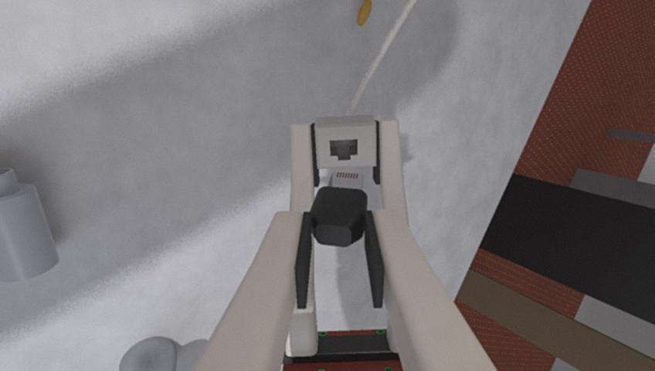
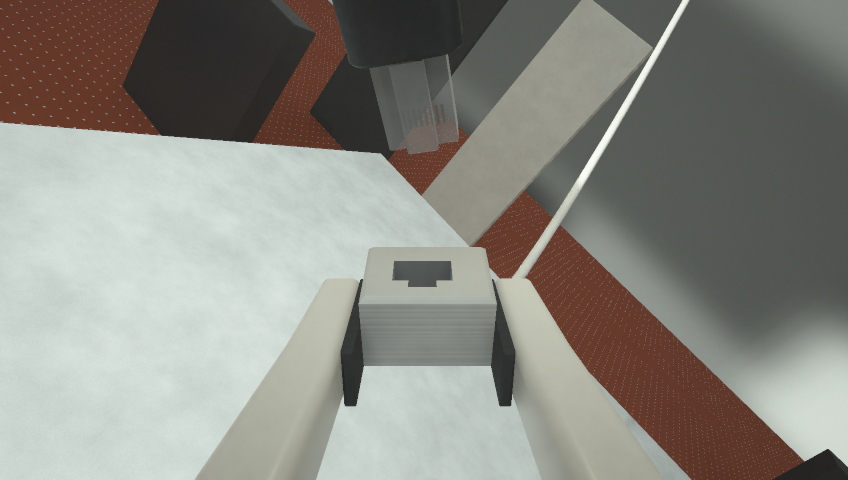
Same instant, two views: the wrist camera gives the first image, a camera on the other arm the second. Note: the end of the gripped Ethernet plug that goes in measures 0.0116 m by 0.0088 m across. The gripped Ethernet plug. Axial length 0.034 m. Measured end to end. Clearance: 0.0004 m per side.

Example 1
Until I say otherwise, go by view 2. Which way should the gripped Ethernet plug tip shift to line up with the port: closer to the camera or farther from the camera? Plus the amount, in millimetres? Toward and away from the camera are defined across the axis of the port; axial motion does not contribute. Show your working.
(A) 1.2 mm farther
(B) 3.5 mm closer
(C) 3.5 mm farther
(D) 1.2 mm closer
View 2: tip at (424, 137), port at (422, 270)
View 1: tip at (348, 180), port at (343, 147)
Let g be the gap along the axis, d the offset away from view 2's camera, and s the offset to the right in view 2
s ≈ 0.5 mm
In view 2 it looks 22.8 mm out along the axis: 0.83 g + 0.56 d = 22.8
In view 1 it looks 12.1 mm out along the axis: 0.29 g - 0.96 d + 0.07 s = 12.1
Solving: g = 29.9 mm, d = -3.5 mm
Final answer: C

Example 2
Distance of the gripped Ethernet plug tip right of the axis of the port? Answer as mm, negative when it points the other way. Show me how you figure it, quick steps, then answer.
Tip at (424, 137), port at (422, 270)
Gap along the axis ≈ 30.0 mm
Pushed straight in, it lands at (424, 280)
Its miss has a component of 2.3 px right
Scale that way ≈ 4.85 px/mm
Offset = 2.3 / 4.85 = 0.5 mm
Final answer: 0.5

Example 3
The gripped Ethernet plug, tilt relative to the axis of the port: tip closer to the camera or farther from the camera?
Farther

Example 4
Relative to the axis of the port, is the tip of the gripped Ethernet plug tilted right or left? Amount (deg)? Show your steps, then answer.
Tip at (424, 137)
20 mm back along its center line: (400, 14)
If it were straight, that would be at (425, 8)
The difference has a component of 24.2 px left
At about 6.74 px/mm, that's 24.2 / 6.74 = 3.6 mm
Its back end leans asin(3.6 / 20) = 10° that way, so its tip points right
Final answer: Right, 10°

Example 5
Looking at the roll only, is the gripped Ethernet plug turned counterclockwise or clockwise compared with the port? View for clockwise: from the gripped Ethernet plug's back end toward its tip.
Clockwise

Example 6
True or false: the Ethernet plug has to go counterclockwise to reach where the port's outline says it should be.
True.
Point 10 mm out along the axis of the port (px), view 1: (344, 154)
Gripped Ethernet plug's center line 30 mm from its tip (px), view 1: (335, 228)
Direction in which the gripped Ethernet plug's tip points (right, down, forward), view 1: [0.18, -0.51, 0.84]
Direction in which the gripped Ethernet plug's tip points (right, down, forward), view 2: [0.18, 0.77, 0.62]
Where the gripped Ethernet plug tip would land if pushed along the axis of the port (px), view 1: (345, 155)
